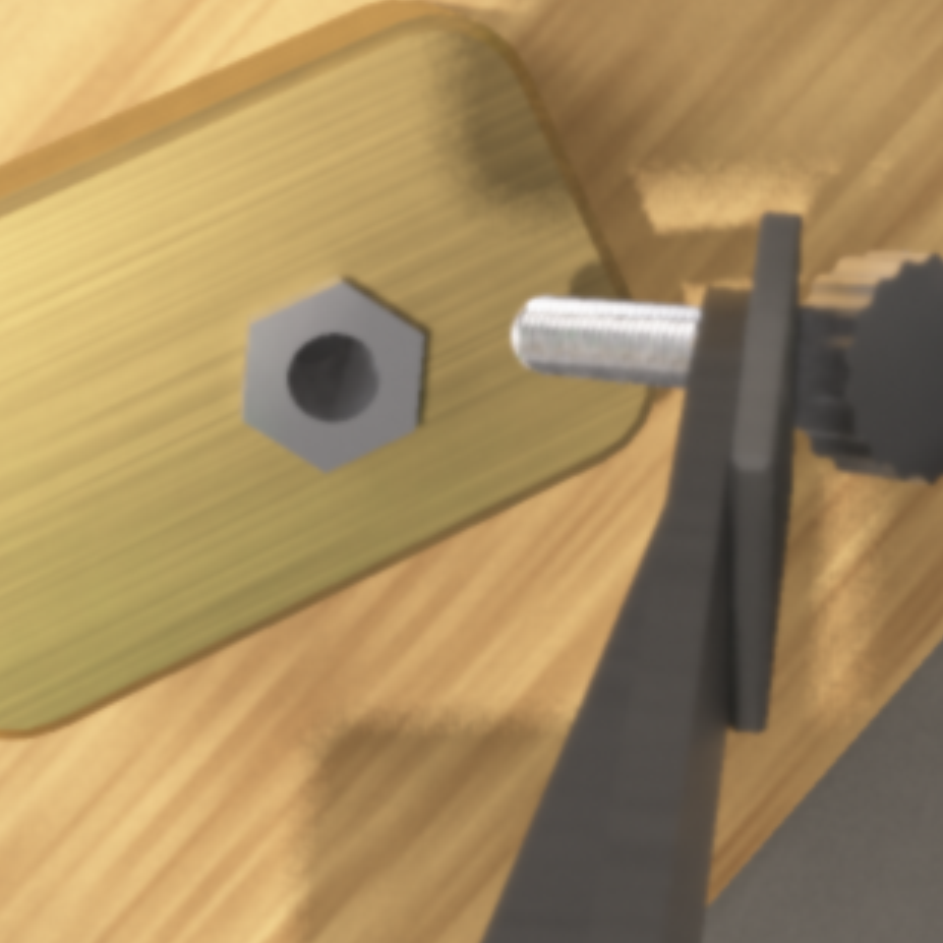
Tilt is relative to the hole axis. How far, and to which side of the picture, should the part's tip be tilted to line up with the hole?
24° to the right
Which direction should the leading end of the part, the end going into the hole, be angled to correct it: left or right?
right
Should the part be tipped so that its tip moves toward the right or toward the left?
Its tip should move toward the right.
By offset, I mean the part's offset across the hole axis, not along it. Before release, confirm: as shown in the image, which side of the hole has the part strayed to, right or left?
Right
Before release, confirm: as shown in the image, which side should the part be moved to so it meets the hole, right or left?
Left
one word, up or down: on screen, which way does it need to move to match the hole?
down
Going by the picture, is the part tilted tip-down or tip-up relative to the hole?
tip-down
